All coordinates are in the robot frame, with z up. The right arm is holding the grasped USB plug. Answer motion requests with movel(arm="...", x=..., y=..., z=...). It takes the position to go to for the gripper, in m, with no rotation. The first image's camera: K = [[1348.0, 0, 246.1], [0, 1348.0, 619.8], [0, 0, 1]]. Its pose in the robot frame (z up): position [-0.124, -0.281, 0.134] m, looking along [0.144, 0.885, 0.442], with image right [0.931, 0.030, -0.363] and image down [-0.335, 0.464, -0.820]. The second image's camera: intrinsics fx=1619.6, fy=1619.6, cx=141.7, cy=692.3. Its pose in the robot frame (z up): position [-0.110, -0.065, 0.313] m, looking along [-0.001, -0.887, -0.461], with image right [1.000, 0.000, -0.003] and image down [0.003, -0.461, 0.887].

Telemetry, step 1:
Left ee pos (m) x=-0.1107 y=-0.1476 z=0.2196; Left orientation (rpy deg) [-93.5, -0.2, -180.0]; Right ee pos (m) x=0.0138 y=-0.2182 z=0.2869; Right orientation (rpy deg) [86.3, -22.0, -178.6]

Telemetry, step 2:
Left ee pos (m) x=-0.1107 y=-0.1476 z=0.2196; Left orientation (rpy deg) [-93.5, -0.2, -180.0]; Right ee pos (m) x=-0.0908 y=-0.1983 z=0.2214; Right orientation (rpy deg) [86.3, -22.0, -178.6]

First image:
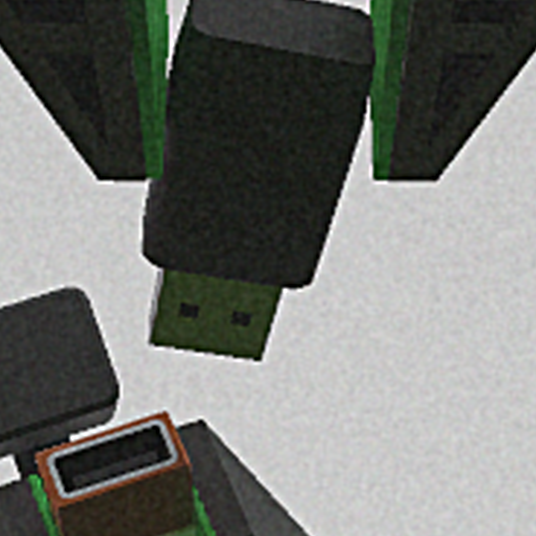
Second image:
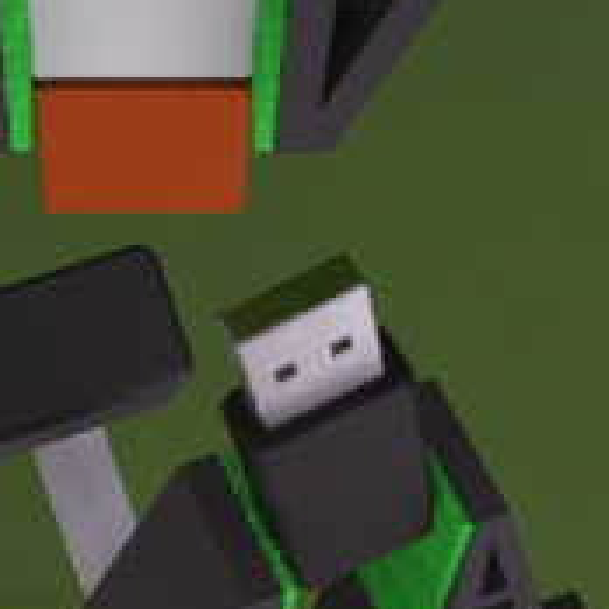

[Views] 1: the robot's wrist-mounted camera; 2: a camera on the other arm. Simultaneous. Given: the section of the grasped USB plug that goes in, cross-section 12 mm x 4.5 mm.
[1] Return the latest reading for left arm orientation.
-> [-93.5, -0.2, -180.0]
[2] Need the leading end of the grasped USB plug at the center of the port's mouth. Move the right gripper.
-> movel(arm="right", x=-0.1033, y=-0.1872, z=0.2186)
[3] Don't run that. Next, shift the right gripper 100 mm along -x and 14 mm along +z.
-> movel(arm="right", x=-0.1908, y=-0.1983, z=0.2354)
